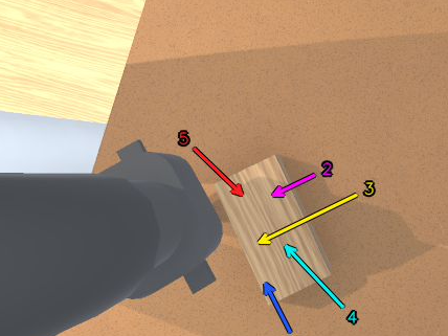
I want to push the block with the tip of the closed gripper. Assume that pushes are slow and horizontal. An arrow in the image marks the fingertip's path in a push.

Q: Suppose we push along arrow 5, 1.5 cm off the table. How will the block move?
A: It slides along with almost no turn.
